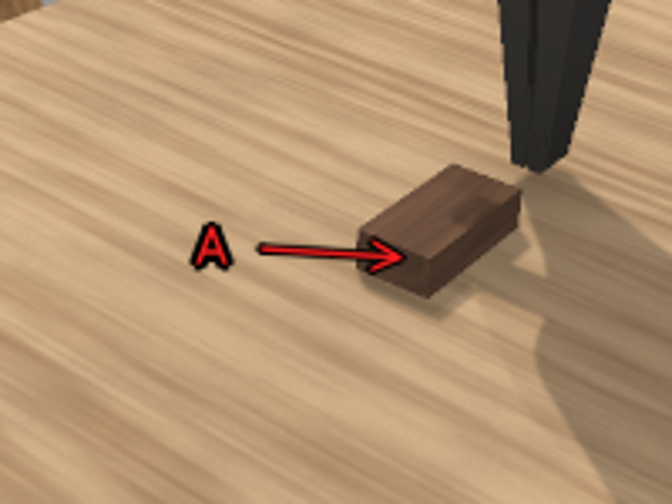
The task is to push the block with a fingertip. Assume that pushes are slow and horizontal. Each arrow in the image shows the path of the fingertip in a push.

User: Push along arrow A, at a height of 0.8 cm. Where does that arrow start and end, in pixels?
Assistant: From (261, 248) to (399, 257)

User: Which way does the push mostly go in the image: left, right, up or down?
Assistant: right

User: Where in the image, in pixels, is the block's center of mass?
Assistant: (440, 228)

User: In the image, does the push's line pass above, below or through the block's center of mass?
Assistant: Below it

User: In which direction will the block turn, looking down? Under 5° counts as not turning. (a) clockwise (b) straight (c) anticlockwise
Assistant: c
